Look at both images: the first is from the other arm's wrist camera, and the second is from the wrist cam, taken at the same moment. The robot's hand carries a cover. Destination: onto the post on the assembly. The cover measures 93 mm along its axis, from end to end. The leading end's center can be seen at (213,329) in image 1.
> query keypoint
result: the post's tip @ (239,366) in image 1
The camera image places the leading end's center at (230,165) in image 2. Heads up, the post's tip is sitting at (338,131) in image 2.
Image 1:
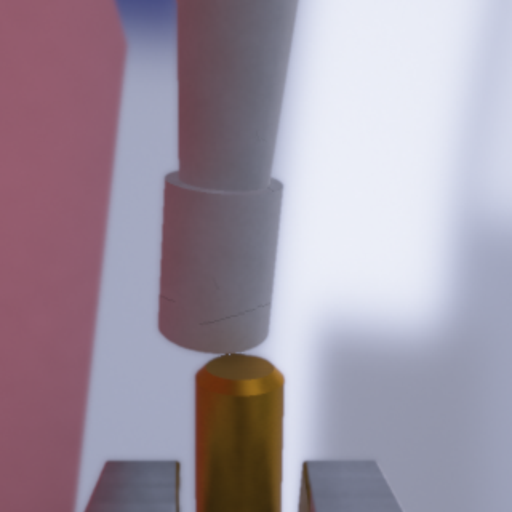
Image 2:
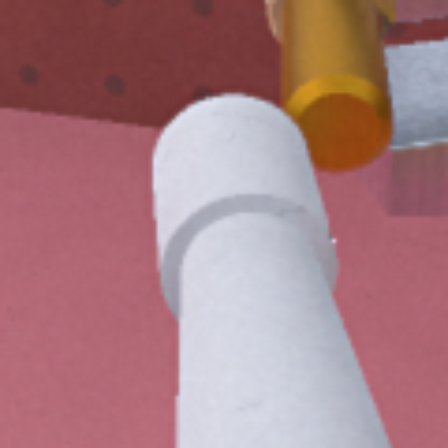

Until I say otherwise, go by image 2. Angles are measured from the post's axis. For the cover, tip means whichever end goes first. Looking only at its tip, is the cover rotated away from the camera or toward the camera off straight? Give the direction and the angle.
Away from the camera, 3.7°
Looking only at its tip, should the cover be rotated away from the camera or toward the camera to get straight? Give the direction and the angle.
Toward the camera, 3.7°
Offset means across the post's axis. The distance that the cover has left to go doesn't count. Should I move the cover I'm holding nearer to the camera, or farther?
I should move it nearer.
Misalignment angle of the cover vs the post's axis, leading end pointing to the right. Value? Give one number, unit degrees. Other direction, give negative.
-6.1
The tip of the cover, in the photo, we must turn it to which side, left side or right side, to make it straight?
right
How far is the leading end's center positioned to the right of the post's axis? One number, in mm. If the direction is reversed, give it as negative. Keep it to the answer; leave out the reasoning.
-10
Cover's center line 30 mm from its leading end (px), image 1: (229,104)
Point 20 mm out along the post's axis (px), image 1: (241,200)
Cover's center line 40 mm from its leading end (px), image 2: (273,406)
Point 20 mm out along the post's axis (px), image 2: (346,244)
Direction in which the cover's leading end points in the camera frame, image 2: [-0.10, -0.41, 0.91]
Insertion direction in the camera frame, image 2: [0.01, -0.47, 0.88]
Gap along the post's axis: 1 mm
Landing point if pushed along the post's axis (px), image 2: (230,160)
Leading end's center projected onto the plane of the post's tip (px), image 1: (213,336)
